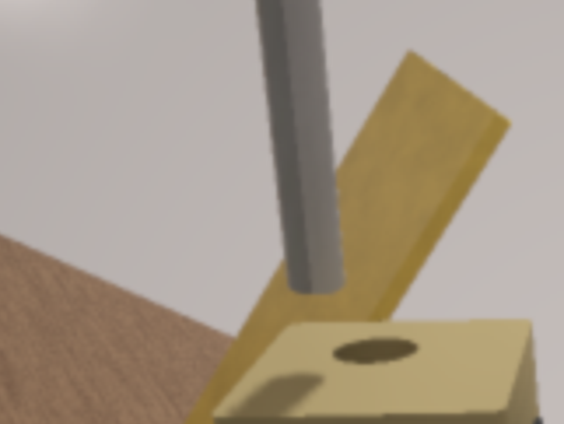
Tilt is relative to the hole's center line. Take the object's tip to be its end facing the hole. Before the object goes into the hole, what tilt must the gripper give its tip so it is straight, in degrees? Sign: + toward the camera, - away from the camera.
+9.9°

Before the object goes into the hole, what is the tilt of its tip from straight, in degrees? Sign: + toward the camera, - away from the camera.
-9.9°

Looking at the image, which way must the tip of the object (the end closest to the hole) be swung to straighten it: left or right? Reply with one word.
right

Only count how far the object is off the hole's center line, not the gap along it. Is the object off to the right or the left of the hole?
It's off to the left.
